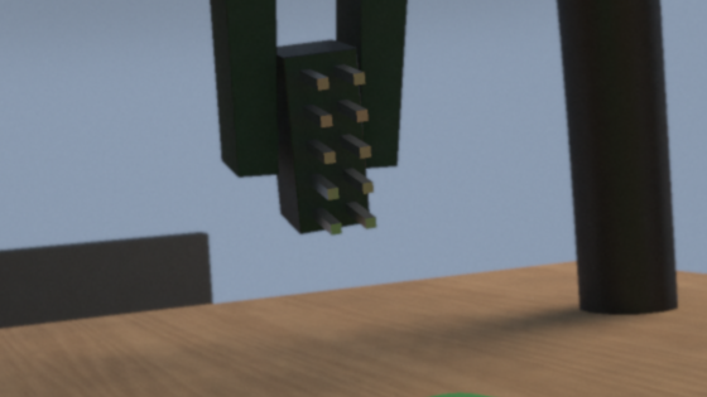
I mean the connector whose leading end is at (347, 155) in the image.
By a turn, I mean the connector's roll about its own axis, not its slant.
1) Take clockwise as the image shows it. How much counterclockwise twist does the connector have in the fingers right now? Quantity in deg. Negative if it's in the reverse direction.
+5

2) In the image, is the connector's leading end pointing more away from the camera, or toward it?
toward

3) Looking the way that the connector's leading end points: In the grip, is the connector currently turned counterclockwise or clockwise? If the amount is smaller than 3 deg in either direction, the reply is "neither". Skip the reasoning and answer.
clockwise
